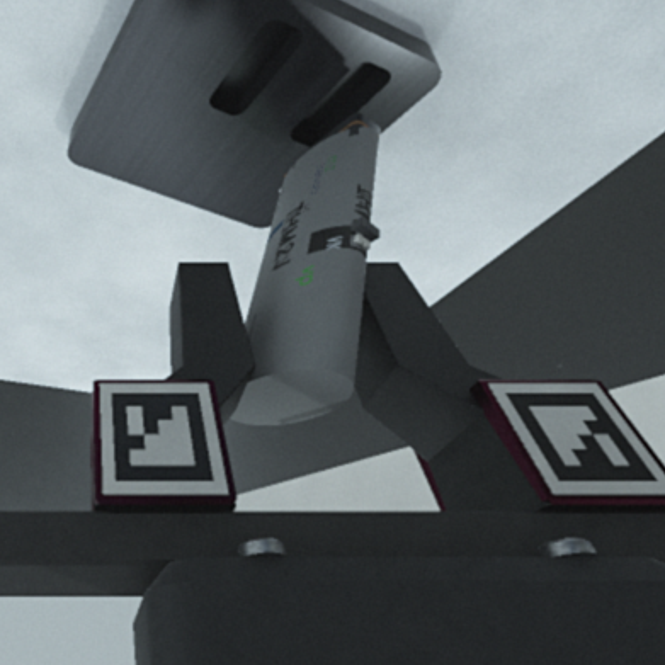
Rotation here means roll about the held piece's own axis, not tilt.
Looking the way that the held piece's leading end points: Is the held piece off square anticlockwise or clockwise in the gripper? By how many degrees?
Clockwise, 28°
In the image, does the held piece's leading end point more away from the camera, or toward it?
Away
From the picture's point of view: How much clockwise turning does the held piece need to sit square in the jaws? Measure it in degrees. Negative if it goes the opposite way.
-28
